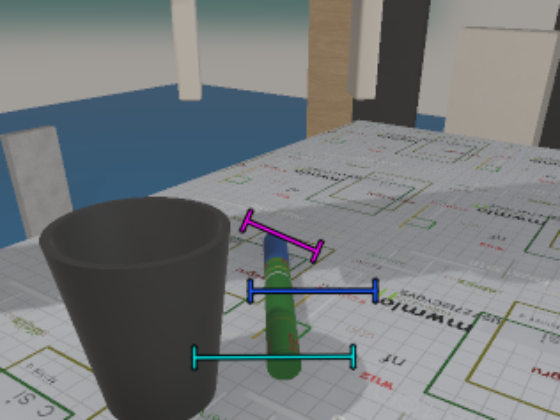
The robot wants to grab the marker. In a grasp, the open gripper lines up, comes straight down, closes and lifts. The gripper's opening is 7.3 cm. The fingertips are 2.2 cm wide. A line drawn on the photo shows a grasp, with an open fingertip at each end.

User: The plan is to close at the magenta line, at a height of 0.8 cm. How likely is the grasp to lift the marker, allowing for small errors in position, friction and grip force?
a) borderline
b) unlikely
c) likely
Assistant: b
